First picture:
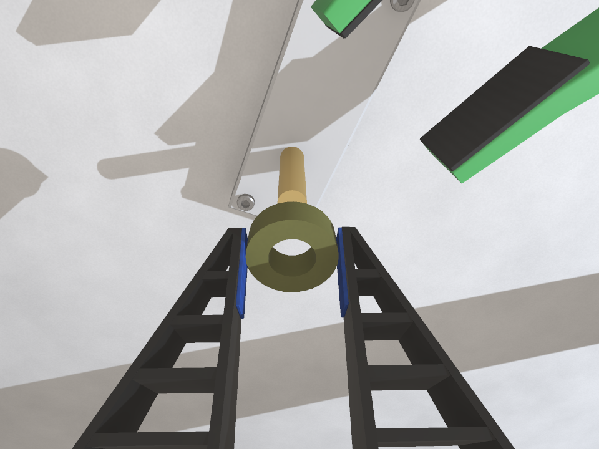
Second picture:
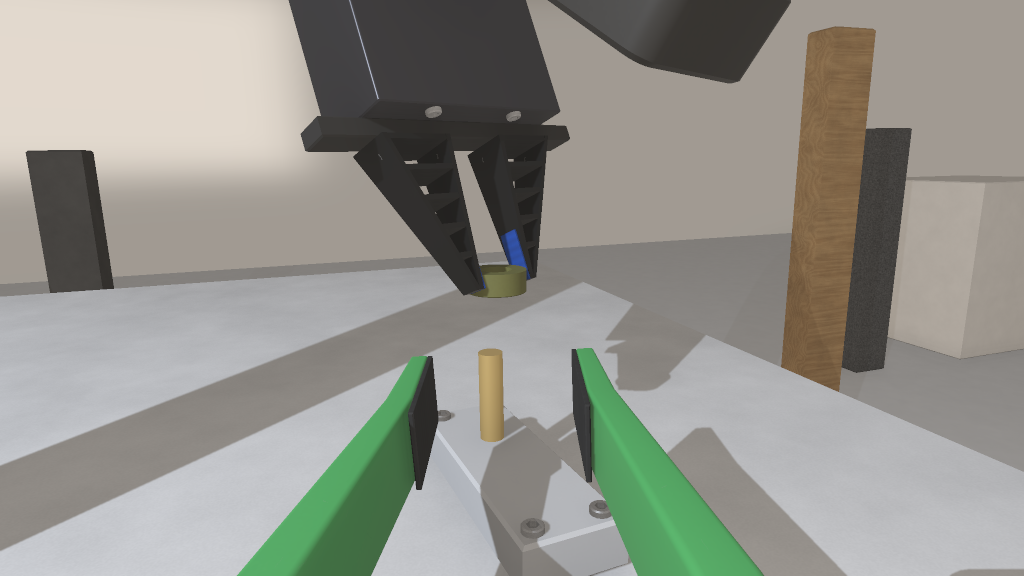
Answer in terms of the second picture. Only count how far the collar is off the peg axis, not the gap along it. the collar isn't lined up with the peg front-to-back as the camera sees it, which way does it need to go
back, away from the camera
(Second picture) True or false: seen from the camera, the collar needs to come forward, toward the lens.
False
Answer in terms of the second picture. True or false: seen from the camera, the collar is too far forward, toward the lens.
True
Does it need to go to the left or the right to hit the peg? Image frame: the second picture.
left
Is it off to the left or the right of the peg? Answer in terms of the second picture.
right
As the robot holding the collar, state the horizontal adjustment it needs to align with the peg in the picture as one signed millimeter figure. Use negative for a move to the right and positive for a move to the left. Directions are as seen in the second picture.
+2.6 mm
